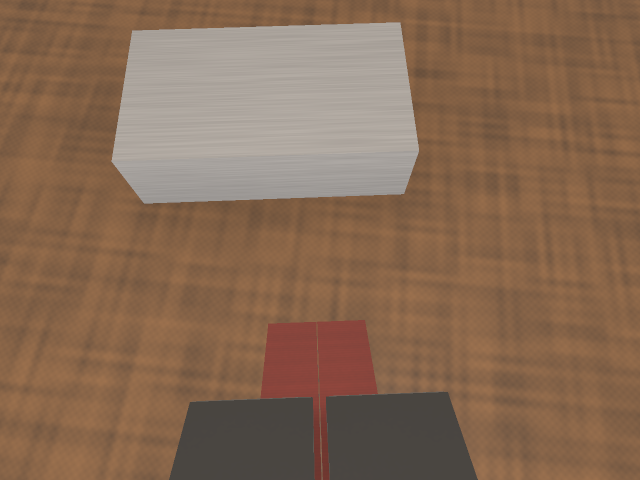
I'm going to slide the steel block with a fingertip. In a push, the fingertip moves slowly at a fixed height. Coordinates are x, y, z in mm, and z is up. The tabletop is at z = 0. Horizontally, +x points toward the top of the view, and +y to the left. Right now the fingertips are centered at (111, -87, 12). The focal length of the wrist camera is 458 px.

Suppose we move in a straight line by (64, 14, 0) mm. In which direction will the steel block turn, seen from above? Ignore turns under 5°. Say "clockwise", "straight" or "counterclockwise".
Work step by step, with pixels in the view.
The push goes from (317, 341) to (268, 111).
In the view, it goes mostly up.
The center of mass is at (270, 113).
The push's line passes through the center of mass.
Pushing up, through the center of mass, slides it with almost no turn.
Answer: straight

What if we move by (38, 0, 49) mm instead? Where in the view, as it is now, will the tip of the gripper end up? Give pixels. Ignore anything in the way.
(315, 41)
